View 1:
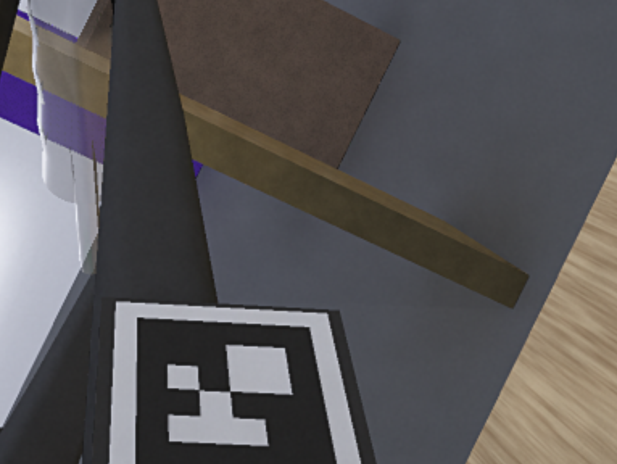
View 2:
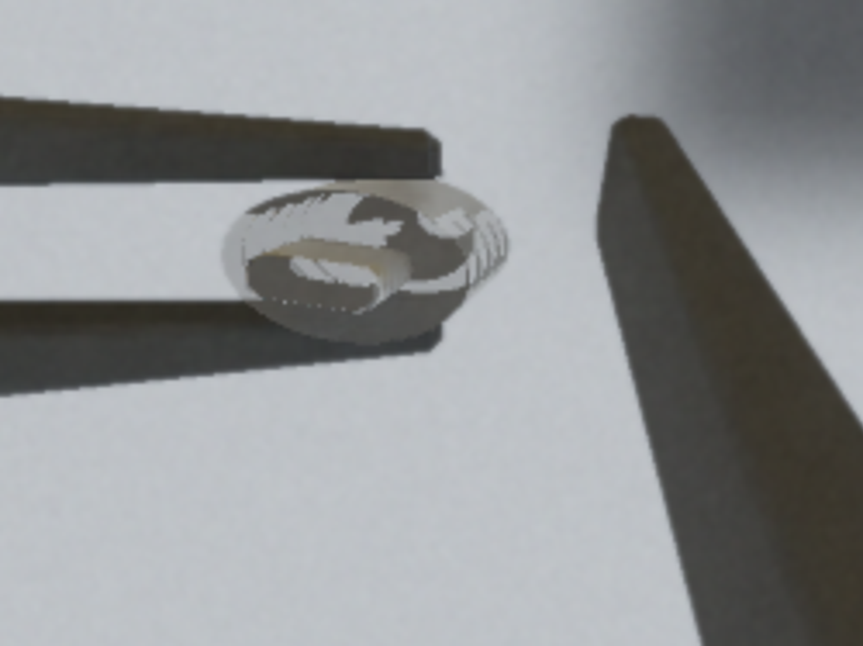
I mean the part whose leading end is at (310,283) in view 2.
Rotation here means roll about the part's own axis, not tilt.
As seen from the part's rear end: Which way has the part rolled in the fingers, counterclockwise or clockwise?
Counterclockwise
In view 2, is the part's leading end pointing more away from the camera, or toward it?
Toward
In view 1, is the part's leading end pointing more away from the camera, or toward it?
Away
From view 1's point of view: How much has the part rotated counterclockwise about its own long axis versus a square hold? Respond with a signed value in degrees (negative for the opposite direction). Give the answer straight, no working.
7
